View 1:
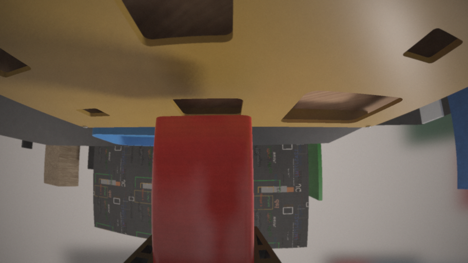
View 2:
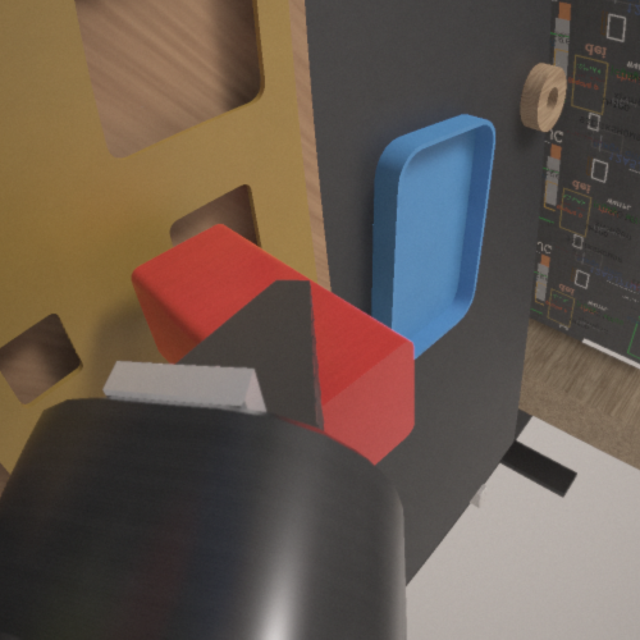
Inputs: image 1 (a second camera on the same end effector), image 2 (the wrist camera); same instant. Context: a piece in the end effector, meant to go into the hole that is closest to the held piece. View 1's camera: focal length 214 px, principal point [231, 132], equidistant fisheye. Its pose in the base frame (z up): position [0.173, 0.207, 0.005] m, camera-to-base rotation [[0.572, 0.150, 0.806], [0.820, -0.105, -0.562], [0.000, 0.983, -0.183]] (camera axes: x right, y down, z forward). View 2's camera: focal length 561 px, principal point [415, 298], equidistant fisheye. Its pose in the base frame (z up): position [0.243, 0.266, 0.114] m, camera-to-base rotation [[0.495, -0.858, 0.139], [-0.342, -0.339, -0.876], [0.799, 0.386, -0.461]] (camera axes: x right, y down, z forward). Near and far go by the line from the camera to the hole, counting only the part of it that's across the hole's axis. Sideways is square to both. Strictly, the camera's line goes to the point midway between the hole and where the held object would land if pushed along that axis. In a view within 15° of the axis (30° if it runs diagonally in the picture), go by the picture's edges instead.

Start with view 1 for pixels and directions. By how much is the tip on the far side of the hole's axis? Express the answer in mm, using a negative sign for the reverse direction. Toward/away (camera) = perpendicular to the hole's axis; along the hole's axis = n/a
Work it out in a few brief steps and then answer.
View 1: tip at [206, 129], hole at [209, 109]
View 2: tip at [191, 290], hole at [219, 245]
Let g be the gap along the axis, d the offset away from view 1's camera, and s the offset to the right in view 1
s ≈ -0.7 mm
In view 1 it looks 7.7 mm out along the axis: 0.96 g + 0.29 d = 7.7
In view 2 it looks 15.8 mm across the axis (down is positive): -0.71 d - 0.7 s = 15.8
Solving: g = 14.5 mm, d = -21.6 mm
Answer: -21.6
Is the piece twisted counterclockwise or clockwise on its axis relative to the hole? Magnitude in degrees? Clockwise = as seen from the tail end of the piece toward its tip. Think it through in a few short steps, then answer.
Across its tip, its midline runs from [167, 129] to [248, 128]
Matched to the hole, that would run from [167, 129] to [248, 128]
So it's rolled about 0°
Answer: 0 degrees
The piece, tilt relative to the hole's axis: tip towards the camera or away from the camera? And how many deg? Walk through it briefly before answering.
Tip at [206, 129]
50 mm back along its center line: [206, 258]
If it were straight, that would be at [206, 254]
The difference has a component of 3.6 px towards the camera
At about 0.95 px/mm, that's 3.6 / 0.95 = 3.8 mm
Its tail end leans asin(3.8 / 50) = 4° that way, so its tip points away from the camera
Answer: 4 degrees away
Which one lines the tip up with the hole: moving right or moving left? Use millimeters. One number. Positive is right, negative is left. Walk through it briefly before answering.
Tip at [206, 129], hole at [209, 109]
Gap along the axis ≈ 14.6 mm
Pushed straight in, it lands at [207, 94]
Its miss has a component of 1.5 px left
Scale that way ≈ 2.19 px/mm
Offset = 1.5 / 2.19 = 0.7 mm
Answer: 0.7
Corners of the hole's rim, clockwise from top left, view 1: [168, 99], [243, 98], [240, 117], [183, 118]
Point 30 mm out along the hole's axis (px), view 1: [207, 169]
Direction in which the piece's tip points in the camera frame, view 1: [-0.01, -0.97, 0.26]
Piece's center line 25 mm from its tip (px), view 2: [237, 329]
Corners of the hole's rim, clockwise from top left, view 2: [167, 225], [249, 180], [264, 261], [192, 309]
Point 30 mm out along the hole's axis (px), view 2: [279, 278]
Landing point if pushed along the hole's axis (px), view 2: [166, 273]
